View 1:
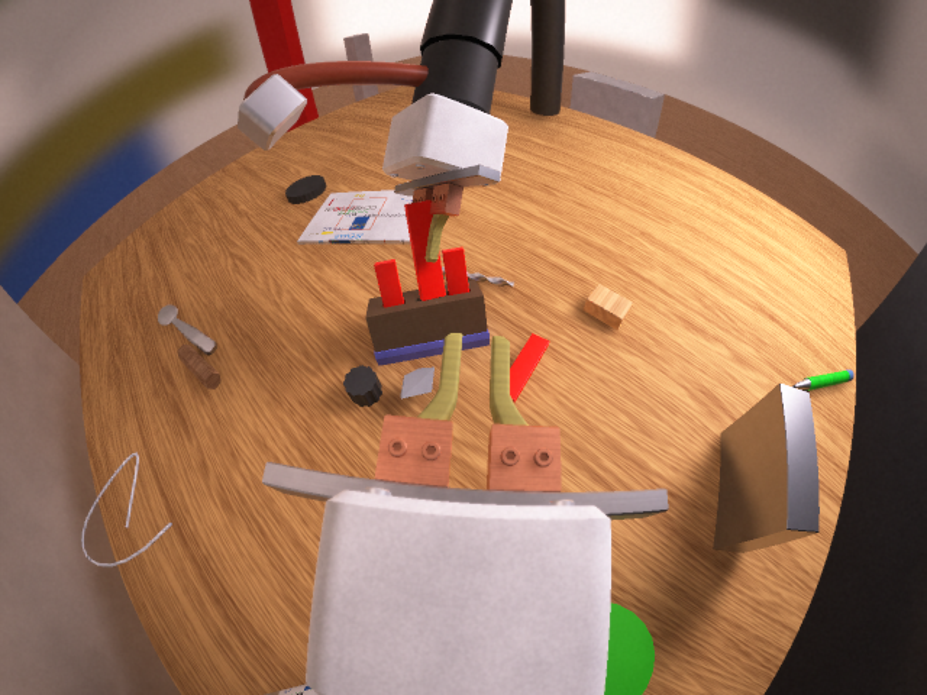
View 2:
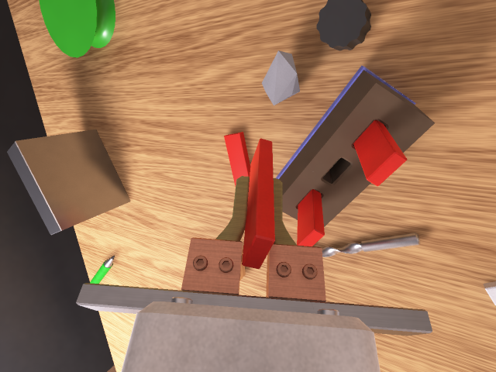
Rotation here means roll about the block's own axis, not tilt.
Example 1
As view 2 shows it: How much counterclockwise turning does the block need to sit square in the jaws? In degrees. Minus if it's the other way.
14
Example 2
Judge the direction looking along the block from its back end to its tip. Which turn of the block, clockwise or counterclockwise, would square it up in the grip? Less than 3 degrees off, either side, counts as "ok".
Counterclockwise
